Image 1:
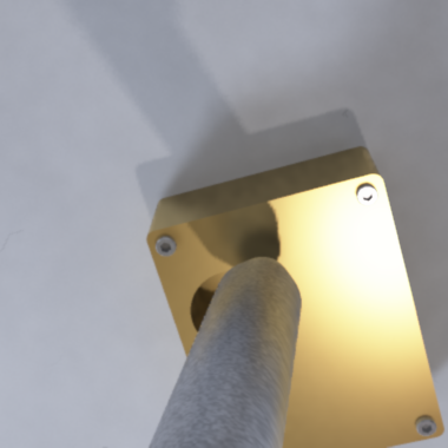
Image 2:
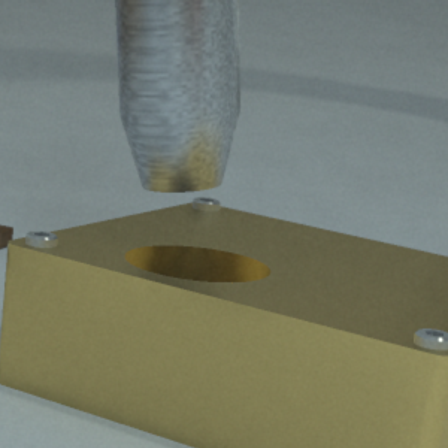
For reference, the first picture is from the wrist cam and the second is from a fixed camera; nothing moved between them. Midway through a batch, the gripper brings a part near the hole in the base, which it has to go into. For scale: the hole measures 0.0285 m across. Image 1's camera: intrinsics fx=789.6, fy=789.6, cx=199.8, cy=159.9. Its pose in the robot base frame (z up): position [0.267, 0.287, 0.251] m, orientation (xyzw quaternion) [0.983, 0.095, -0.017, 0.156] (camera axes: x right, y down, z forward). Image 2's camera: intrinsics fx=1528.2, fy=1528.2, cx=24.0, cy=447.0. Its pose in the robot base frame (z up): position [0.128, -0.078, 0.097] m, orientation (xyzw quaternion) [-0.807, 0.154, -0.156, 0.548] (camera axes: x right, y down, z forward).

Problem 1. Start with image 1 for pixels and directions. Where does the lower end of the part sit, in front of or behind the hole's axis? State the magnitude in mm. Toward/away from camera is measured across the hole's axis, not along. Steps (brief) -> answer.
Image 1: leading end at (263, 283), hole at (235, 311)
Image 2: leading end at (182, 184), hole at (197, 263)
Let g be the gap along the axis, d the offset away from image 1's camera, and s the offset to the right in image 1
s ≈ 8.3 mm
In image 1 it looks -8.7 mm out along the axis: 0.48 g + 0.88 d - 0.03 s = -8.7
In image 2 it looks 15.3 mm out along the axis: 0.97 g - 0.16 d + 0.16 s = 15.3
Solving: g = 11.8 mm, d = -16.0 mm
Answer: 16.0 mm in front
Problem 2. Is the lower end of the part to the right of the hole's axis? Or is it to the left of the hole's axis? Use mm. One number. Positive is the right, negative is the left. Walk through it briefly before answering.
Leading end at (263, 283), hole at (235, 311)
Gap along the axis ≈ 11.7 mm
Pushed straight in, it lands at (262, 265)
Its miss has a component of 26.8 px to the right
Scale that way ≈ 3.23 px/mm
Offset = 26.8 / 3.23 = 8.3 mm
Answer: 8.3
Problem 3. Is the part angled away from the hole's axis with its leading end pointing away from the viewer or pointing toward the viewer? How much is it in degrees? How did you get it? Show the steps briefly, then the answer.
Leading end at (263, 283)
50 mm back along its center line: (241, 360)
If it were straight, that would be at (266, 380)
The difference has a component of 17.5 px toward the viewer
At about 3.76 px/mm, that's 17.5 / 3.76 = 4.7 mm
Its rear end leans asin(4.7 / 50) = 5° that way, so its leading end points away from the viewer
Answer: 5° away
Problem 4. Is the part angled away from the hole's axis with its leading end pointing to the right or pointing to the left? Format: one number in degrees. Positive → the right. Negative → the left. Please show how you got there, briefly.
Leading end at (263, 283)
50 mm back along its center line: (241, 360)
If it were straight, that would be at (266, 380)
The difference has a component of 24.6 px to the left
At about 4.32 px/mm, that's 24.6 / 4.32 = 5.7 mm
Its rear end leans asin(5.7 / 50) = 7° that way, so its leading end points to the right
Answer: 7
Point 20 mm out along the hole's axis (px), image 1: (234, 345)
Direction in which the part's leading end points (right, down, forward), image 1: [0.18, -0.21, 0.96]
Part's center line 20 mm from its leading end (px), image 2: (179, 83)
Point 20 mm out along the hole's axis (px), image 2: (210, 160)
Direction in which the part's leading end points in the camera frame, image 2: [0.06, 0.94, 0.34]
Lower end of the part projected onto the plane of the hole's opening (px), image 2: (175, 241)
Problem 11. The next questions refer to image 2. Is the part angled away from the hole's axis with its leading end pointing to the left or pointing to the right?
Right
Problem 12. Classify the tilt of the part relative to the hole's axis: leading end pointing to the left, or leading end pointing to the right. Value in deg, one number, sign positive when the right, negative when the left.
8
